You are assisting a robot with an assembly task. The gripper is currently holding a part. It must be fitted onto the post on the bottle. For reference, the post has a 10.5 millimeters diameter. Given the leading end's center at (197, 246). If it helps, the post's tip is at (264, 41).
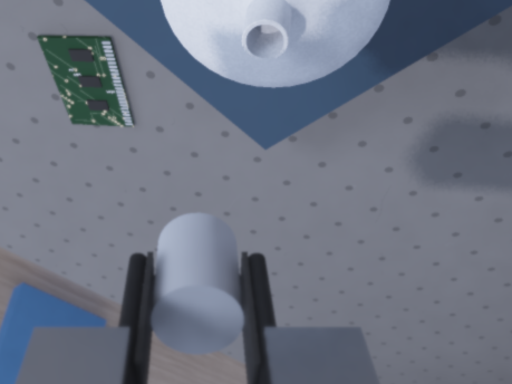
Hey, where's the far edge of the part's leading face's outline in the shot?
(195, 277)
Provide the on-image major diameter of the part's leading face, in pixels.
78
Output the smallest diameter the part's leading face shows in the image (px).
65
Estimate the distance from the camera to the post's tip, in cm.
13.6 cm
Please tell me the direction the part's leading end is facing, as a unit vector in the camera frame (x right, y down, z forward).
[0.00, -0.65, 0.76]
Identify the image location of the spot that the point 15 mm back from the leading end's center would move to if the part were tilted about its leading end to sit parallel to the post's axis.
(184, 317)
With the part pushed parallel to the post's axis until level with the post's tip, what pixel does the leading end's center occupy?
(233, 48)
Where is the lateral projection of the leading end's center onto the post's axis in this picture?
(235, 243)
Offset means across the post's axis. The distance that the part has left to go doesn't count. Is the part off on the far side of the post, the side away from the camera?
Yes
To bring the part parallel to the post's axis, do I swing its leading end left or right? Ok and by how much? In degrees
7° right
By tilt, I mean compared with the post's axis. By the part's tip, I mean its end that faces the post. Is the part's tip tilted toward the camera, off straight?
No.
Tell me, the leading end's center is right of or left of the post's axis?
Left
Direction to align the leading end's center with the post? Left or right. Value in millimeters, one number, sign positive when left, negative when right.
-7
